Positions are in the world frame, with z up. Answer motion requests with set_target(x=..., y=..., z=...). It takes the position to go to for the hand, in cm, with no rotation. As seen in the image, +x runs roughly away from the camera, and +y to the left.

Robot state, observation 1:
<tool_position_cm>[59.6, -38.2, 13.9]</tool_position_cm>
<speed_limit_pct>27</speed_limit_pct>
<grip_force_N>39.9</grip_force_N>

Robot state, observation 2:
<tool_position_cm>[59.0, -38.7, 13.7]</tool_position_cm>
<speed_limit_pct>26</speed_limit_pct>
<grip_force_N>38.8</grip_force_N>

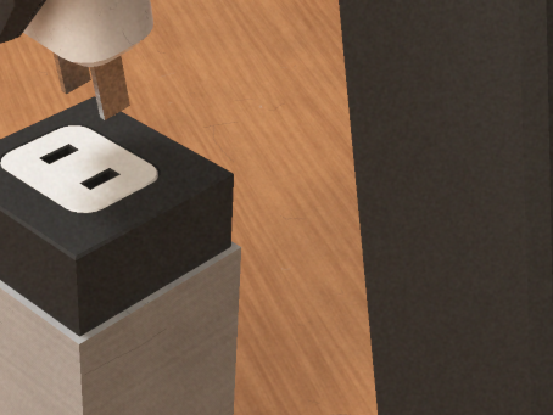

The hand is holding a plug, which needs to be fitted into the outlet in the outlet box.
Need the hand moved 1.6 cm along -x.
set_target(x=57.4, y=-38.7, z=13.7)
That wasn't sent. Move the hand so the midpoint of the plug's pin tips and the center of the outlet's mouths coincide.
set_target(x=58.9, y=-38.3, z=12.2)
